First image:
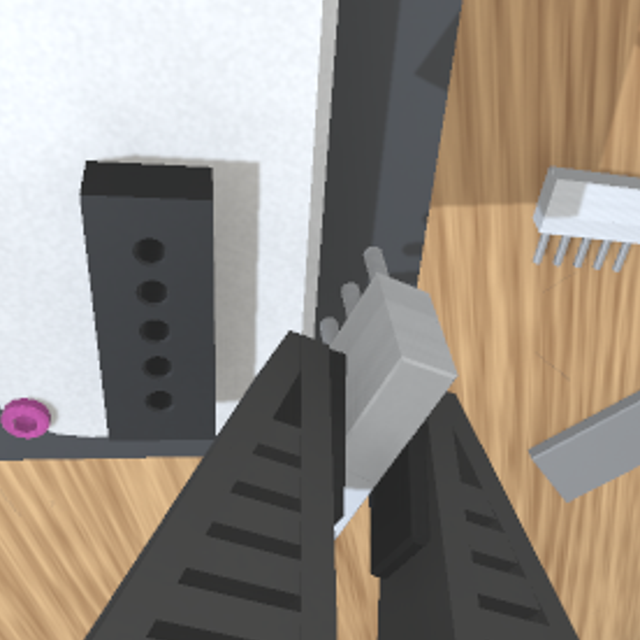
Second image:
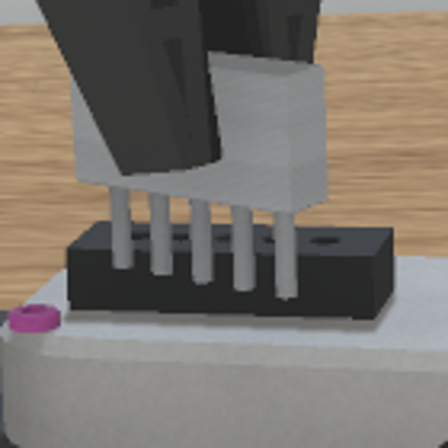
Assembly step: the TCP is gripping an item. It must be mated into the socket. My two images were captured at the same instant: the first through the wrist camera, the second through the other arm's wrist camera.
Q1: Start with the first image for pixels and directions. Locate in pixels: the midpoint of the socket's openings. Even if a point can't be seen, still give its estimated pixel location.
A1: x=155, y=332
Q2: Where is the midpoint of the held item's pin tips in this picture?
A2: x=328, y=324
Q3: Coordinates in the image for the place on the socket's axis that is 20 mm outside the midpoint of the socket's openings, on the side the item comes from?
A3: x=147, y=462
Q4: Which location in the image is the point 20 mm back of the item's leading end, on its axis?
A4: x=355, y=449
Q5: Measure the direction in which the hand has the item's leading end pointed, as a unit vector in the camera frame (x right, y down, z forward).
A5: [-0.22, -0.68, 0.70]
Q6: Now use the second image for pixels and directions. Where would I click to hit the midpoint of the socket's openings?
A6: x=230, y=238
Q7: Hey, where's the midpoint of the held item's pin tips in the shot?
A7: x=203, y=280
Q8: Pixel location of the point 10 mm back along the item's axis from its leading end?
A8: x=198, y=182
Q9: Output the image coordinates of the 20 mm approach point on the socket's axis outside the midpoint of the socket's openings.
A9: x=224, y=50
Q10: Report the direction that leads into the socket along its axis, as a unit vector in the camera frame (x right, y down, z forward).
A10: [0.04, 0.96, 0.28]
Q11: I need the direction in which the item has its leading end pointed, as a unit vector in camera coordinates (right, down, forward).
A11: [0.05, 0.95, 0.32]
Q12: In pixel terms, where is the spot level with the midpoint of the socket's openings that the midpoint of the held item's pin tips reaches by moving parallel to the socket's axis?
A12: x=203, y=283
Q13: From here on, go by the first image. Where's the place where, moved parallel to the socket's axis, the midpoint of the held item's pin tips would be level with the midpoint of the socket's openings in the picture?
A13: x=328, y=322
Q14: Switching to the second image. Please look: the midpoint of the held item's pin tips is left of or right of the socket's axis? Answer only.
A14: Left
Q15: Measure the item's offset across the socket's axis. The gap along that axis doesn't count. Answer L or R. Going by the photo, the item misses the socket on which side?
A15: L
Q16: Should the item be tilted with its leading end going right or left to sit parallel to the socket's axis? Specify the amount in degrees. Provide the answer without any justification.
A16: Left, 1°
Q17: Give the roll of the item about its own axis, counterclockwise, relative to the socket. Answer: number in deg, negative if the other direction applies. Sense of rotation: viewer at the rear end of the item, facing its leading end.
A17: -24
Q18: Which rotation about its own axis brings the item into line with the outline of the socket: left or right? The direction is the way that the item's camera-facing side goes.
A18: Right
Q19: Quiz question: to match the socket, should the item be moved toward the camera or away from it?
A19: Away from it
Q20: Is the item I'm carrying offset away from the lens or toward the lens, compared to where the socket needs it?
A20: It's offset toward the lens.
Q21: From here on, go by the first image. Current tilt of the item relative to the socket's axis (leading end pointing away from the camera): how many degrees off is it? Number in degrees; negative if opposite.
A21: 0
